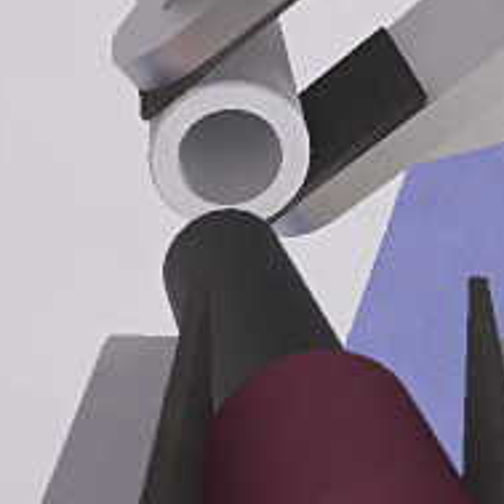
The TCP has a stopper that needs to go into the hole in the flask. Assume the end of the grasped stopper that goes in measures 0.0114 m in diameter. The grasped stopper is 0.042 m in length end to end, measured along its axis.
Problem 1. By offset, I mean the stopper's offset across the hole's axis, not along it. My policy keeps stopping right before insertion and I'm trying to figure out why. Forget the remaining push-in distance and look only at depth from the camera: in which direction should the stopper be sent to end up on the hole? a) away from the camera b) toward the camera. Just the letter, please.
a
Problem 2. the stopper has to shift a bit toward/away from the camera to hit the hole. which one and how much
away, 4 mm
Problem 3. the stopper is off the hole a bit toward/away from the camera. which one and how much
toward, 4 mm
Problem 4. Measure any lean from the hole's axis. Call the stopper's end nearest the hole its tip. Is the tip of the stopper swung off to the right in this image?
No.
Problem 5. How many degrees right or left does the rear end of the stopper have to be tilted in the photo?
9.7° left.
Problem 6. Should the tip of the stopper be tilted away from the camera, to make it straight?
No
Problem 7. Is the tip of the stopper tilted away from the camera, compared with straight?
Yes
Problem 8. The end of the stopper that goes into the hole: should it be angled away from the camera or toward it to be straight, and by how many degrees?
Toward the camera, 3.4°
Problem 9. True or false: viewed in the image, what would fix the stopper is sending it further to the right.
True
